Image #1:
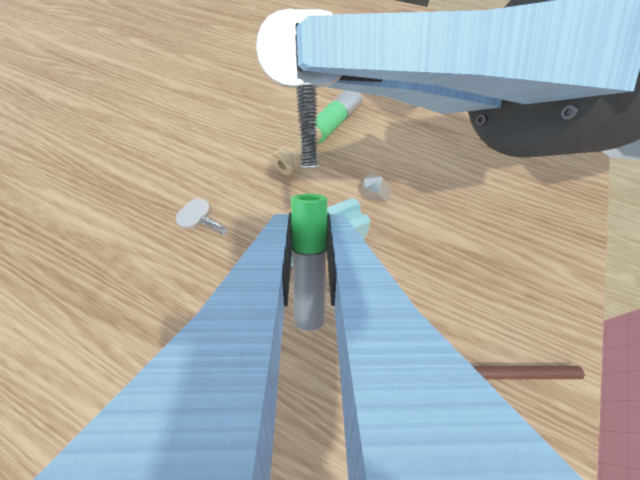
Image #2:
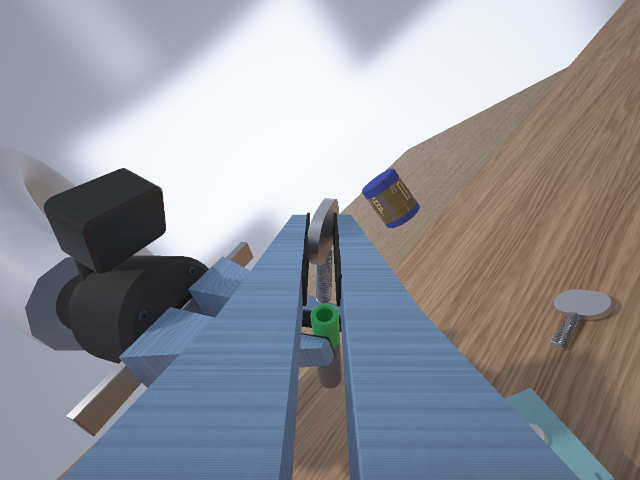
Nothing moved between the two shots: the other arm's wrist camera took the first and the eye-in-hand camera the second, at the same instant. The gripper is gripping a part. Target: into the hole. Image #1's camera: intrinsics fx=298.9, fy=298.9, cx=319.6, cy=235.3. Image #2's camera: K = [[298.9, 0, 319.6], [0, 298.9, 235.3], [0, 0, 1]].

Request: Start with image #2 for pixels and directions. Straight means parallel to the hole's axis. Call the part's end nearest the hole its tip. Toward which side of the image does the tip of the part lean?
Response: Left
